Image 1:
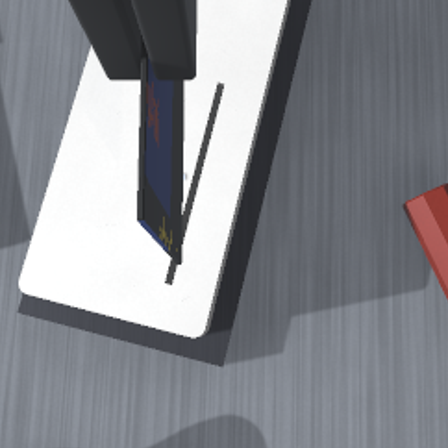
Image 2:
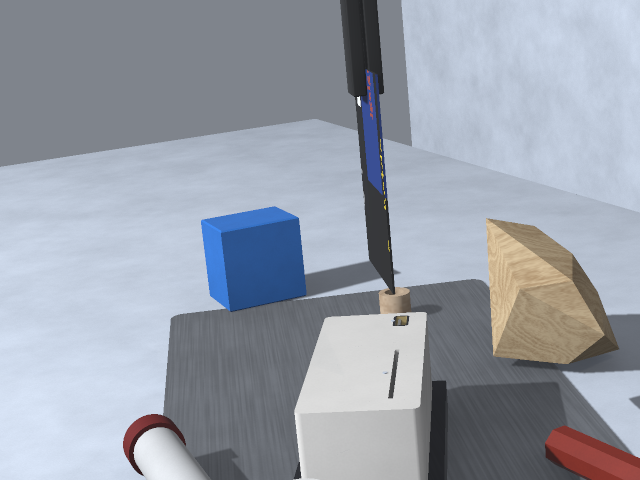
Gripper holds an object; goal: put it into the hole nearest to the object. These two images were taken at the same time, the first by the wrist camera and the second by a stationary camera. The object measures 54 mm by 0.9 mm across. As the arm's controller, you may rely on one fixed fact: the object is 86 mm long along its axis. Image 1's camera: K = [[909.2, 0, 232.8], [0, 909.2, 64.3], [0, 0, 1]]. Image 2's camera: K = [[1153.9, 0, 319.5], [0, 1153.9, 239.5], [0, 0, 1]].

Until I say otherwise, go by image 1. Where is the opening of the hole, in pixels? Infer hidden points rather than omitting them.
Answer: (195, 180)
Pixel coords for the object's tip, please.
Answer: (181, 140)
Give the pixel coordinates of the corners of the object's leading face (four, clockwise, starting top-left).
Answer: (181, 30), (185, 30), (182, 258), (177, 258)
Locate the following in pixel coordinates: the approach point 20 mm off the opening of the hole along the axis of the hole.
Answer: (192, 168)
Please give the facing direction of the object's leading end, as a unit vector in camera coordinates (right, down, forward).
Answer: [0.00, 0.28, 0.96]
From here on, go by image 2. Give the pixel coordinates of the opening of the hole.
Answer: (394, 372)
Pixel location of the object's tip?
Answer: (381, 276)
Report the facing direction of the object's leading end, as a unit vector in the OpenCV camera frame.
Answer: [0.09, 0.96, 0.25]
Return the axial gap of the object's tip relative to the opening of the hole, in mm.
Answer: 41.8 mm
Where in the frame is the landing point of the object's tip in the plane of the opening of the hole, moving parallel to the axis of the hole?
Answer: (389, 371)
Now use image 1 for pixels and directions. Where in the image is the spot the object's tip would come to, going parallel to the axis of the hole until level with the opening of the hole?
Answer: (190, 171)
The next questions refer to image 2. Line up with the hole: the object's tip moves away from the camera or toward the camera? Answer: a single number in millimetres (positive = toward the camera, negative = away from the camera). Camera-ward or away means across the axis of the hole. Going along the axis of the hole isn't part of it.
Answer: 2.3
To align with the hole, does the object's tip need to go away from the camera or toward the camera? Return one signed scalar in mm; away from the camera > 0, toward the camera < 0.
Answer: -2.3
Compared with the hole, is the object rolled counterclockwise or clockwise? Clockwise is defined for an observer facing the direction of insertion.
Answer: Counterclockwise
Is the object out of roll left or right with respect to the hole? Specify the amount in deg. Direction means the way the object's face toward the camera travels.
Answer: Right, 14°
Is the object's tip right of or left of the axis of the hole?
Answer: Left
